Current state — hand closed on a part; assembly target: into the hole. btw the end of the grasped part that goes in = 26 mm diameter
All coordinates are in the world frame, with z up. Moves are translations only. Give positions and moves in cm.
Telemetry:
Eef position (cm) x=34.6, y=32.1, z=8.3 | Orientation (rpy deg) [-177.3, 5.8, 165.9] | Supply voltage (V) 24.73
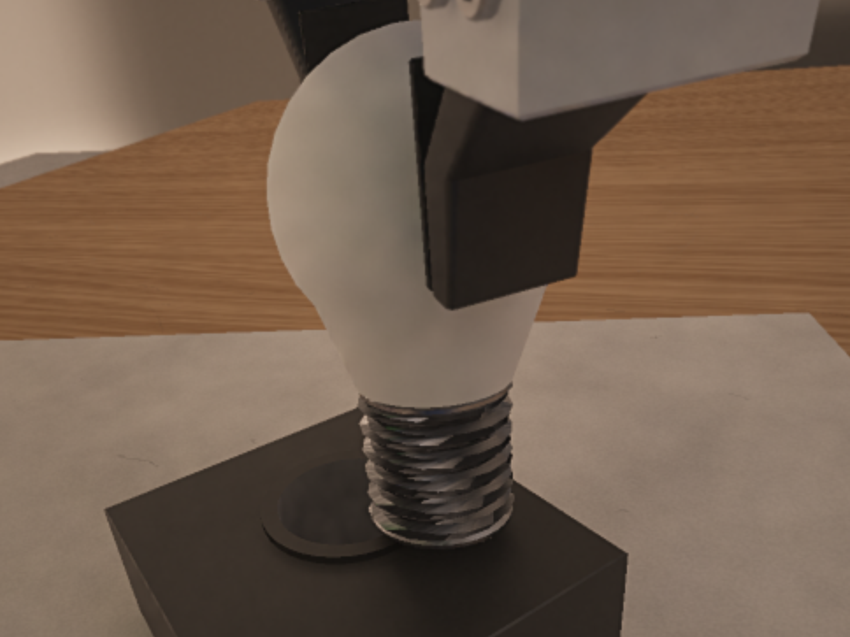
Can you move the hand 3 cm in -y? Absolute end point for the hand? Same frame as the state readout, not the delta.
x=34.6, y=29.1, z=8.3

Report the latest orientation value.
[-177.3, 5.8, 165.9]

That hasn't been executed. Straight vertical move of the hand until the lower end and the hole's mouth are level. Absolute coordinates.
x=34.6, y=32.1, z=8.1
